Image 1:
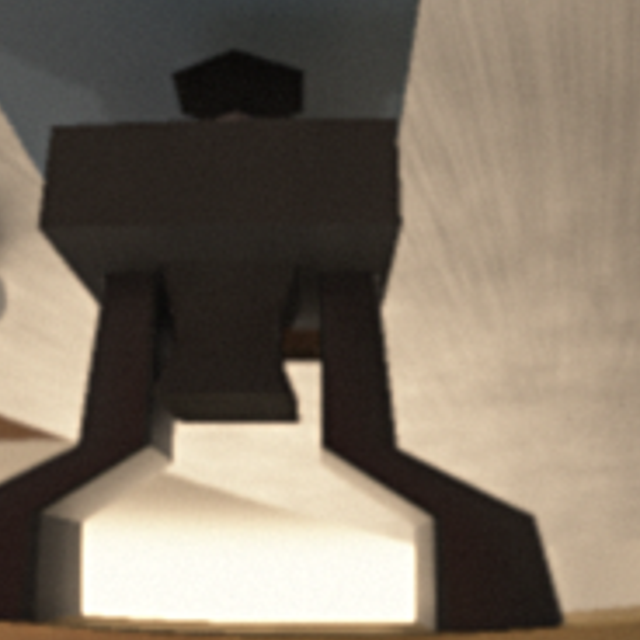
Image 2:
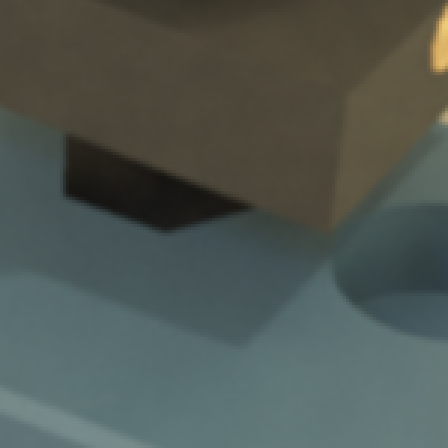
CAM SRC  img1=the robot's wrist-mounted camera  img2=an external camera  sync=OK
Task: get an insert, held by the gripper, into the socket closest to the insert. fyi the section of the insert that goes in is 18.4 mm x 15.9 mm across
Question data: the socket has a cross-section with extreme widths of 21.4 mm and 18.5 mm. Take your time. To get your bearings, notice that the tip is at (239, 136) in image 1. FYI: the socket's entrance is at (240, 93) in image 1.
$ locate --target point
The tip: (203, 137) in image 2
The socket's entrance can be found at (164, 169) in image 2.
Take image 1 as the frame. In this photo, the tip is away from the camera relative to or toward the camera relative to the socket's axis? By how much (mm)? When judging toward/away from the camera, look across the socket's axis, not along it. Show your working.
Image 1: tip at (239, 136), socket at (240, 93)
Image 2: tip at (203, 137), socket at (164, 169)
Let g be the gap along the axis, d the offset away from image 1's camera, and s the offset to the right in image 1
s ≈ 0.2 mm
In image 1 it looks 6.3 mm out along the axis: 0.82 g + 0.57 d = 6.3
In image 2 it looks 3.1 mm out along the axis: 0.85 g - 0.29 d + 0.45 s = 3.1
Solving: g = 4.9 mm, d = 4.0 mm
Final answer: Away, 4.0 mm
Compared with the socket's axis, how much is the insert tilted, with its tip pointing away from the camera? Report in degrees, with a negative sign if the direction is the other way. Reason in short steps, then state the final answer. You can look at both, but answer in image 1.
If it were straight, the insert would be seen about 58° from end-on
It's seen about 60° from end-on
Its rear end leans 60 - 58 = 2° away from the camera, so its tip points toward the camera
Final answer: -2
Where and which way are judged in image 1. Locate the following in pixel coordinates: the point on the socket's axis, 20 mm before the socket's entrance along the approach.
(234, 217)
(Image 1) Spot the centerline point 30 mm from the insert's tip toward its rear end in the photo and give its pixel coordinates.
(232, 337)
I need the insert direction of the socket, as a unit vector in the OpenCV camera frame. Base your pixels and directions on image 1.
[0.00, -0.94, 0.35]
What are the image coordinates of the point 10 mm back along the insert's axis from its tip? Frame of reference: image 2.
(214, 43)
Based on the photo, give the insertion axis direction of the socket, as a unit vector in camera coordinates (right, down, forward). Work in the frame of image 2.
[-0.09, 0.81, 0.59]
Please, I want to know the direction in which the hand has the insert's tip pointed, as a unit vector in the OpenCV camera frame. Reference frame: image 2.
[-0.12, 0.79, 0.60]
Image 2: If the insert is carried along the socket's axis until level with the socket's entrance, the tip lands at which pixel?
(200, 184)
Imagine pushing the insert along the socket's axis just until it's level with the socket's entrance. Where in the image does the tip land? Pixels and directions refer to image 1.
(240, 108)
